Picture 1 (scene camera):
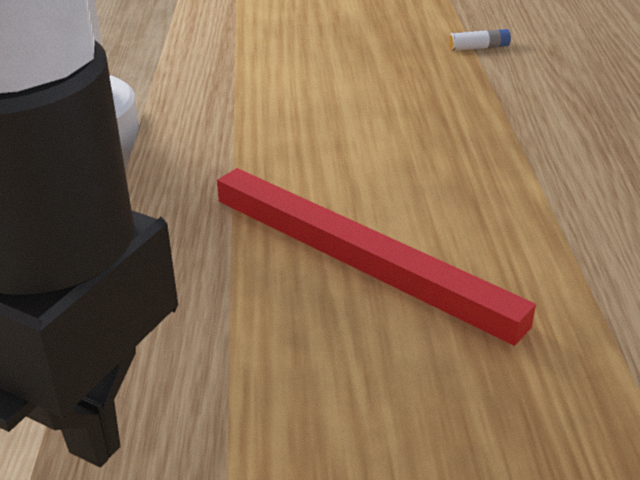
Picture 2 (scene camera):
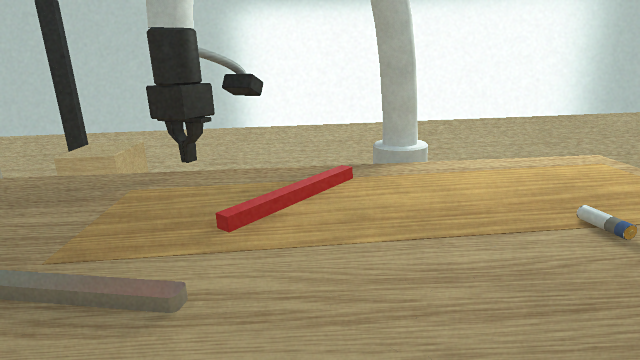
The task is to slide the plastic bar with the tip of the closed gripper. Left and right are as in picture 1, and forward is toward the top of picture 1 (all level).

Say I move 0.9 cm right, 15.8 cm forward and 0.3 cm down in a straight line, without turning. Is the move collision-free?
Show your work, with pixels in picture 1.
Path of the gripper's tip: [94, 448] to [167, 235]
Height above the table: 2.3 cm to 2.0 cm
Nothing is in the way.
Answer: Yes
